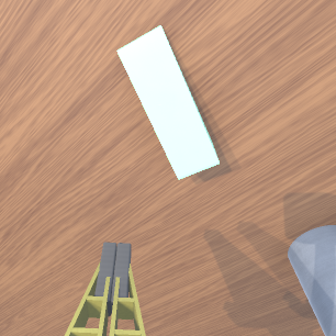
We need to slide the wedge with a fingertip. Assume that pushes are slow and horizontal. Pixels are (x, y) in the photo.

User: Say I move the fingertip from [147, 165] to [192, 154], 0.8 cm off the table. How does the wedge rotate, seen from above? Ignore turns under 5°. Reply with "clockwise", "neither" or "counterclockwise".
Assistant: counterclockwise

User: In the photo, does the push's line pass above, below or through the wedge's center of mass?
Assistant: Below it

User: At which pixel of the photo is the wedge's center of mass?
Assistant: [177, 121]

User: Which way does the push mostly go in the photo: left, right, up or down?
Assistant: right
